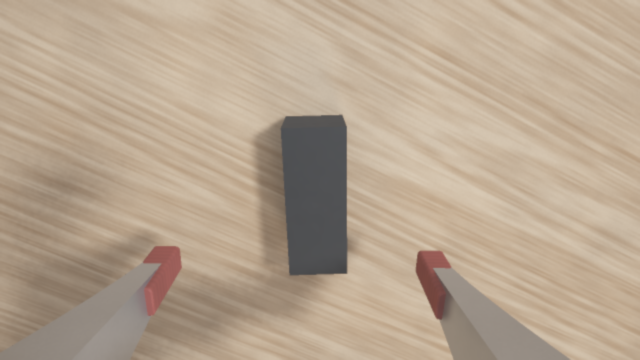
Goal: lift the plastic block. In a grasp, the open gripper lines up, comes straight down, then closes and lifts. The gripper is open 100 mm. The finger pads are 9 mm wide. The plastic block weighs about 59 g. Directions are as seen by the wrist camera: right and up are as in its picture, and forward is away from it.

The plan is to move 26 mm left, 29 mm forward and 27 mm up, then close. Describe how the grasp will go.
It's held firmly, and lifts cleanly.
